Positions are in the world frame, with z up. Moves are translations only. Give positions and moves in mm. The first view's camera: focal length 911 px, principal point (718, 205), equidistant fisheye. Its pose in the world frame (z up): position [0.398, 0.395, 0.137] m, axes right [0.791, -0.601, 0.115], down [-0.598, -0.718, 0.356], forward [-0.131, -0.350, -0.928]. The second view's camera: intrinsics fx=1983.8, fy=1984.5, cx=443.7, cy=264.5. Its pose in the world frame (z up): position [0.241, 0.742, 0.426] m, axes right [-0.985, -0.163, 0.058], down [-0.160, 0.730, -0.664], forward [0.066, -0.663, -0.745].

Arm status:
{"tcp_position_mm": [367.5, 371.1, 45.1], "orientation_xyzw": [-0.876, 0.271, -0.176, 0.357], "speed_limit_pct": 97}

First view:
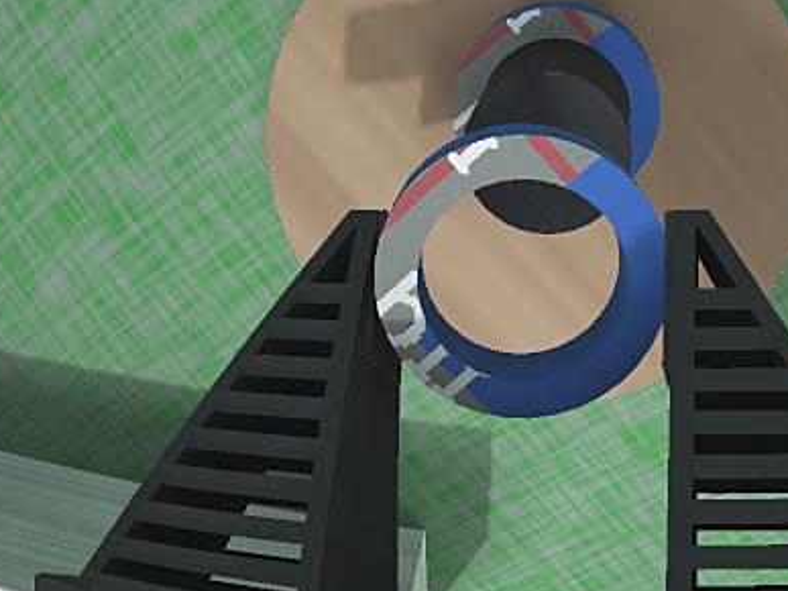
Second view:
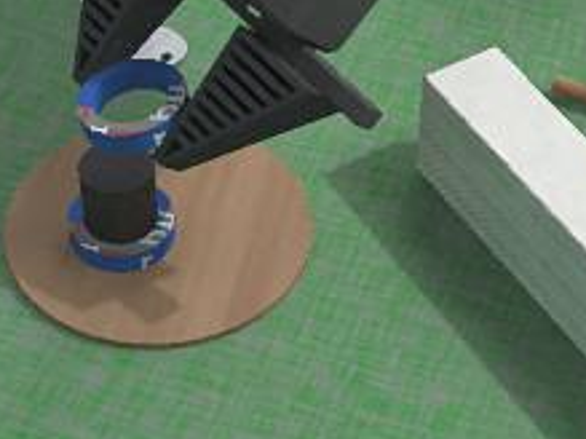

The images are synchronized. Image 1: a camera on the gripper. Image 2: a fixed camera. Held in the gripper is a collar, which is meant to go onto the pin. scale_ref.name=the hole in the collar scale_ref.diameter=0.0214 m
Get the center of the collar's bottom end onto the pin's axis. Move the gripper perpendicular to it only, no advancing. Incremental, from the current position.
[5.7, 4.0, 0.0]
